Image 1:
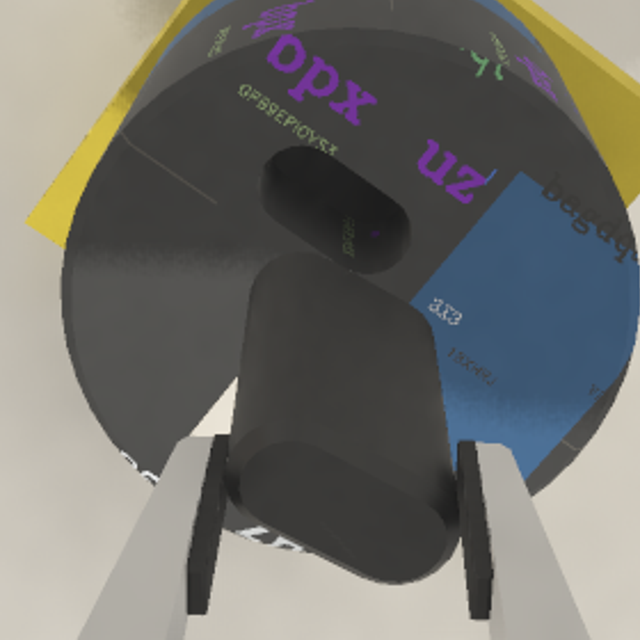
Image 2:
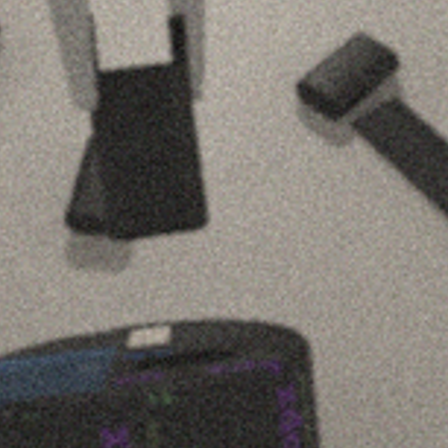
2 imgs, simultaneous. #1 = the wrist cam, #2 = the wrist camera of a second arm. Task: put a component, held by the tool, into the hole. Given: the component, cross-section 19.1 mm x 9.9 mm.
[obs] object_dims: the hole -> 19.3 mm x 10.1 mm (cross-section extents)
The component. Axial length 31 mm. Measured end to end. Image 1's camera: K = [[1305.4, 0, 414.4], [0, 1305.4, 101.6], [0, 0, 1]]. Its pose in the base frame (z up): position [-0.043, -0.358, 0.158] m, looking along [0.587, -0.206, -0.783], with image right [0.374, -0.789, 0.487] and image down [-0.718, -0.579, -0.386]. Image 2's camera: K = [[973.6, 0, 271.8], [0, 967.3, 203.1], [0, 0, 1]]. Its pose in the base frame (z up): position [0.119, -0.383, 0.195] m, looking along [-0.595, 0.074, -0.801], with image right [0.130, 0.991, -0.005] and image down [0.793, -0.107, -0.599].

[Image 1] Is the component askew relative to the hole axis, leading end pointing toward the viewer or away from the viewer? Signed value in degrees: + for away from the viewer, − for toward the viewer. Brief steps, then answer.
If it were straight, the component would be seen about 26° from end-on
It's seen about 27° from end-on
Its rear end leans 27 - 26 = 1° away from the viewer, so its leading end points toward the viewer
So: -1

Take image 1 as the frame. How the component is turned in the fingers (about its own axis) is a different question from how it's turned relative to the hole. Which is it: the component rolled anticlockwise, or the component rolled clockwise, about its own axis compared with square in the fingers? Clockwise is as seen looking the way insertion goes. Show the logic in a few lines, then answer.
Across its leading end, its midline runs from (269, 275) to (414, 355)
Square in the fingers, that would run from (256, 315) to (428, 317)
So it's rolled about 30° clockwise
So: Clockwise

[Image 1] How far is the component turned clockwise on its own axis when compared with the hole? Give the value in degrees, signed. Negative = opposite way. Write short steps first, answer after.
Across its leading end, its midline runs from (269, 275) to (414, 355)
Matched to the hole, that would run from (273, 270) to (410, 361)
So it's rolled about 5° anticlockwise
So: -5

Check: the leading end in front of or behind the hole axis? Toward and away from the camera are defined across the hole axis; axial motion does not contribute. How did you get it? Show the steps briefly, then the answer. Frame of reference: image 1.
Image 1: leading end at (342, 316), hole at (335, 210)
Image 2: leading end at (159, 234), hole at (184, 358)
Let g be the gap along the axis, d the offset away from image 1's camera, and s the offset to the right in image 1
s ≈ 1.4 mm
In image 1 it looks 10.1 mm out along the axis: 0.37 g + 0.93 d - 0.01 s = 10.1
In image 2 it looks 23.1 mm out along the axis: 0.98 g + 0.18 d - 0.11 s = 23.1
Solving: g = 23.4 mm, d = 1.5 mm
So: Behind

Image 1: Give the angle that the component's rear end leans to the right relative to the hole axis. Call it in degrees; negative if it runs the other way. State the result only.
+1

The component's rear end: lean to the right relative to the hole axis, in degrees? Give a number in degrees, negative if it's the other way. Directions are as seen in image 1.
+1

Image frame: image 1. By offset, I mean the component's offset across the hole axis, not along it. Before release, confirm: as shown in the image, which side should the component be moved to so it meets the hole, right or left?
Left

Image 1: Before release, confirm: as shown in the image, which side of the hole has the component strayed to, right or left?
Right
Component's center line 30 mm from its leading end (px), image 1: (344, 503)
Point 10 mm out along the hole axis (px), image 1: (332, 246)
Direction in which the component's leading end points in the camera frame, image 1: [-0.06, -0.31, 0.95]
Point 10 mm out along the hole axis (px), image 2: (178, 306)
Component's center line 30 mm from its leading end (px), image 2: (136, 73)
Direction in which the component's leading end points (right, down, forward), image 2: [0.13, 0.99, 0.07]
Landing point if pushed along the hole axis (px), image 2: (173, 359)
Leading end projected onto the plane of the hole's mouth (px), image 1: (346, 223)

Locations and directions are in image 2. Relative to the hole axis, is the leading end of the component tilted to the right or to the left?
Right

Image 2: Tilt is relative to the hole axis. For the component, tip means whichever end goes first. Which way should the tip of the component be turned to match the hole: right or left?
Left

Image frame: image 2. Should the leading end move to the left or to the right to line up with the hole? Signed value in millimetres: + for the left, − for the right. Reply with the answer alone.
-1.9

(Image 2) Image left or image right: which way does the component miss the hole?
Image left
